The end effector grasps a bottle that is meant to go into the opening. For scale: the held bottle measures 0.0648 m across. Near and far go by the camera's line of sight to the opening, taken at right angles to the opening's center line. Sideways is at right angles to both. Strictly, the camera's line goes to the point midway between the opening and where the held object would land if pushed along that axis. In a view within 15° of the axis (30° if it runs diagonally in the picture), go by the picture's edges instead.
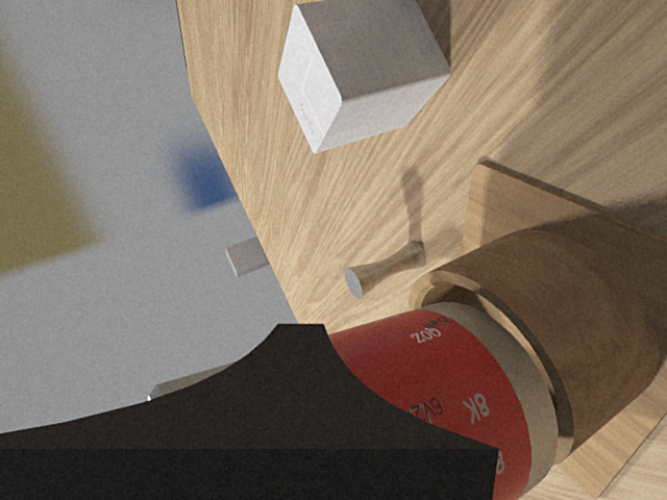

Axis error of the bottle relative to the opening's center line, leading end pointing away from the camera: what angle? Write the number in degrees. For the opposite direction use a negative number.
15
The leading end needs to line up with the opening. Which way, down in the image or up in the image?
up
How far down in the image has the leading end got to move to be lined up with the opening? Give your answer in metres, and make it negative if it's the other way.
-0.0062
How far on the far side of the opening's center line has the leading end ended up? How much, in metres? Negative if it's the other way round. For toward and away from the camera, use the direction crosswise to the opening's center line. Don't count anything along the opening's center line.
-0.0050
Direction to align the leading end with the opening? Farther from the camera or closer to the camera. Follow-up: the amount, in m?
farther, 0.0050 m
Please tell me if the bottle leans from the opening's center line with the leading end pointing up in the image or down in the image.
down
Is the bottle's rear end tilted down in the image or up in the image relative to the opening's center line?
up
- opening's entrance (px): [472, 365]
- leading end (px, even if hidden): [468, 390]
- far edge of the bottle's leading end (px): [424, 414]
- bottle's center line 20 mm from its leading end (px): [427, 409]
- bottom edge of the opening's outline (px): [534, 449]
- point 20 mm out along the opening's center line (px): [432, 390]
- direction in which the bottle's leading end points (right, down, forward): [0.85, -0.14, 0.51]
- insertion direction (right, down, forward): [0.86, -0.36, 0.35]
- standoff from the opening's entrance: 0.0106 m
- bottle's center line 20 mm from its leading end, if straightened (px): [424, 419]
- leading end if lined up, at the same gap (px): [452, 378]
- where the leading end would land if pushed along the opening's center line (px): [489, 376]
